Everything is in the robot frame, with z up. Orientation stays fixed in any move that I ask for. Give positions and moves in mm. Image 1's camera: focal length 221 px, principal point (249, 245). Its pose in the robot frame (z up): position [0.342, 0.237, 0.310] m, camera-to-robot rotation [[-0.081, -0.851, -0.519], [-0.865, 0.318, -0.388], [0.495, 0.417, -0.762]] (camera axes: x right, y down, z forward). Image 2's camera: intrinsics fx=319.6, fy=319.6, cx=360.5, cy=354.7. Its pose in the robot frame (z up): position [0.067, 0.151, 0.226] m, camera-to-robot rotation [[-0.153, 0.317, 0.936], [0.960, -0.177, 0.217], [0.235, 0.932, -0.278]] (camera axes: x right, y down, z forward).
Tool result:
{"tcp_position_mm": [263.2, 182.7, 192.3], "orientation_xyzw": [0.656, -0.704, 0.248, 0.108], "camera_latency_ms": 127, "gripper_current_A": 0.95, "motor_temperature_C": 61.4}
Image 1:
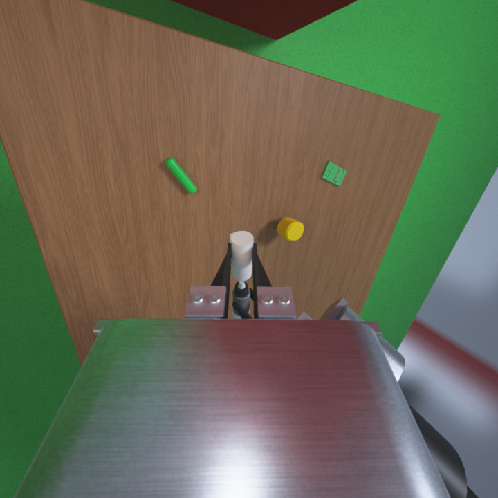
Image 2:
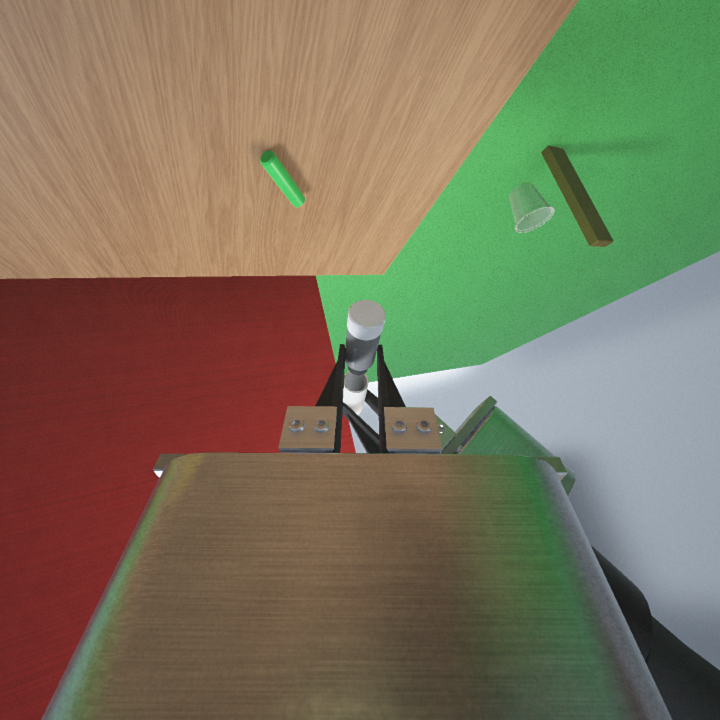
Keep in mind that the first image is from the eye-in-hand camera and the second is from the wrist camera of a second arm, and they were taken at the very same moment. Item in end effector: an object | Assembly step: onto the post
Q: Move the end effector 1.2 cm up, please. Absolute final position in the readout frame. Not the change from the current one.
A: [263.2, 182.7, 204.3]
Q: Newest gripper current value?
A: 0.95 A
